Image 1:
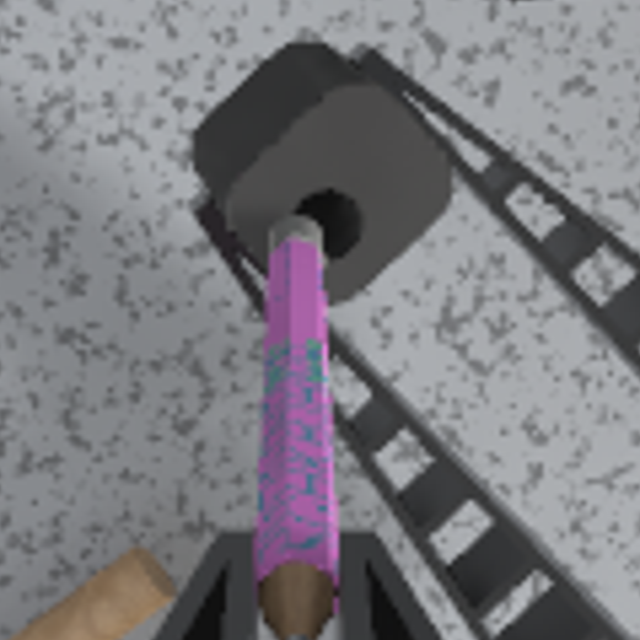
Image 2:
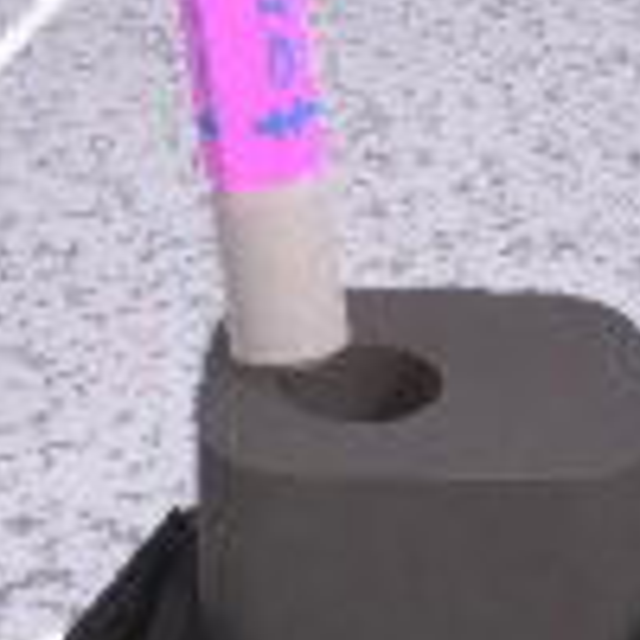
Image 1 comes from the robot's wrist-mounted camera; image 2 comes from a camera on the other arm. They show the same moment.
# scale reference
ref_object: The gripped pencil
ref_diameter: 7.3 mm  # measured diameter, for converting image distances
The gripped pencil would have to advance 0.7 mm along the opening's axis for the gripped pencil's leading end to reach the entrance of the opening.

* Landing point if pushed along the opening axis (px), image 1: (294, 238)
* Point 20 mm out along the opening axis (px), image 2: (362, 79)
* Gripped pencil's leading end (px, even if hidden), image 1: (295, 239)
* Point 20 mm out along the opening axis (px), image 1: (360, 266)
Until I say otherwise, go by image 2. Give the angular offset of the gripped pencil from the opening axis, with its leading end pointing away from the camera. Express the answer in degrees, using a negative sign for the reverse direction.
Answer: -8
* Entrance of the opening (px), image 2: (360, 382)
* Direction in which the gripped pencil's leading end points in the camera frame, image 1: [-0.01, -0.27, 0.96]
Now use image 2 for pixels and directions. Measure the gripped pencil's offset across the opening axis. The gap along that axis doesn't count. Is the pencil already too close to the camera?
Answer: No
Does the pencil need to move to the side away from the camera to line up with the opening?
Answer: No
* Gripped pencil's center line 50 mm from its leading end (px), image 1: (296, 359)
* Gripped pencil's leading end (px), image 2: (292, 358)
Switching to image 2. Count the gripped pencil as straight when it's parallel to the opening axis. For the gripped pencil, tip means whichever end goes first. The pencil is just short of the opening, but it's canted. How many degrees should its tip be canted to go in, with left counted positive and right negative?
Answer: +8°
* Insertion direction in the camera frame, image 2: [-0.02, 0.91, 0.41]
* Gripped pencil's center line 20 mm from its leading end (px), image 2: (245, 45)
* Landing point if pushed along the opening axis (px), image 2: (292, 367)
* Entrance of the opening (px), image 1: (326, 225)
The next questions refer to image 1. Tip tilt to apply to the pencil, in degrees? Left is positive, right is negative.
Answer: +11°
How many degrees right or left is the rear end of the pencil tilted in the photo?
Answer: 11° left.
